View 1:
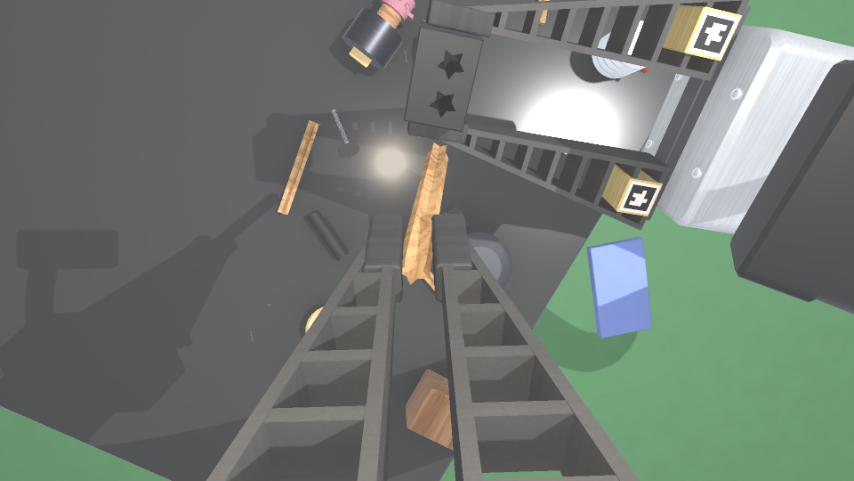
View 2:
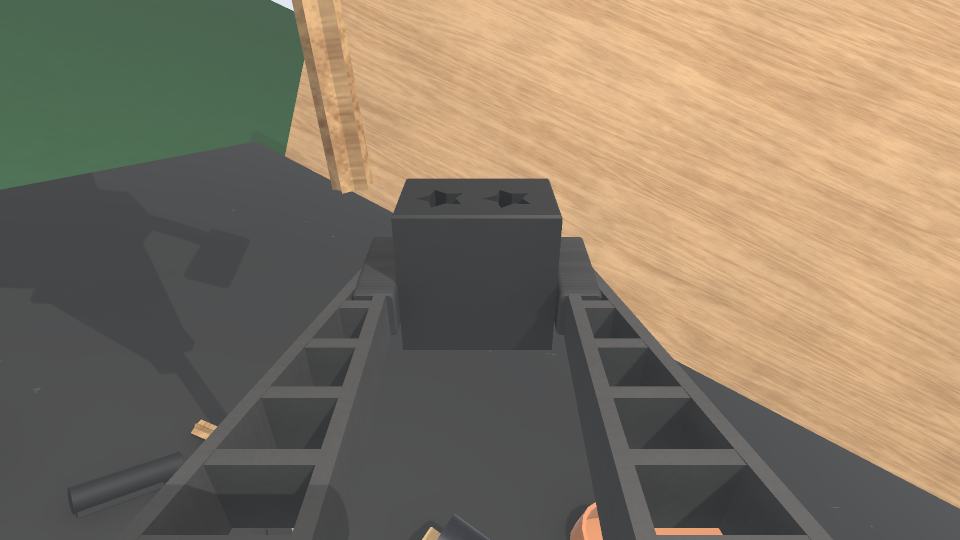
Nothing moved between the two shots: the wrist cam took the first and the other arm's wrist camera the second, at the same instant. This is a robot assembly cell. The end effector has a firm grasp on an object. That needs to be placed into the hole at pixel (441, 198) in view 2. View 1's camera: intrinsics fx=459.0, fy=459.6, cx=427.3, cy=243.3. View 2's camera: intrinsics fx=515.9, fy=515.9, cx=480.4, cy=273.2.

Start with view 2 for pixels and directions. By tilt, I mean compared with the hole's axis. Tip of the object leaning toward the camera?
Yes
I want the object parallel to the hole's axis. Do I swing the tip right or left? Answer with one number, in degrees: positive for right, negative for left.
-4
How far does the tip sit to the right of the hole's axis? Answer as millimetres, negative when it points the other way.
-18
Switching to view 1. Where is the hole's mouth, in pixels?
(443, 103)
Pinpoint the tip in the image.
(438, 152)
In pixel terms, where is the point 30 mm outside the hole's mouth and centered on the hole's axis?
(446, 123)
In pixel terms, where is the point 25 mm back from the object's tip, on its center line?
(432, 178)
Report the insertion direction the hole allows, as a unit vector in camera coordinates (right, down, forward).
[-0.01, -0.48, 0.88]
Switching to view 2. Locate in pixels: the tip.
(353, 187)
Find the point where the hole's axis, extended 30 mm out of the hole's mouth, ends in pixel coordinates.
(435, 49)
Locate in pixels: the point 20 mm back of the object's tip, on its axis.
(334, 88)
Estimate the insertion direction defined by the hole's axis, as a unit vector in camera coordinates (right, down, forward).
[0.00, 0.87, 0.49]
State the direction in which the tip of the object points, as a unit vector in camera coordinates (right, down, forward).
[0.09, 0.91, 0.40]
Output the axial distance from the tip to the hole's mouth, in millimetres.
3 mm
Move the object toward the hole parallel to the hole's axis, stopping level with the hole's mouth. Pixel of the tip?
(355, 201)
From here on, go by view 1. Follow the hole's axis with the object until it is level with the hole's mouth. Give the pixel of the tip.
(438, 149)
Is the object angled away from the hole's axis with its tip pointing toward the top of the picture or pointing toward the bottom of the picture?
Up
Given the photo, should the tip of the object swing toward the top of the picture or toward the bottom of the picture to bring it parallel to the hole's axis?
Down
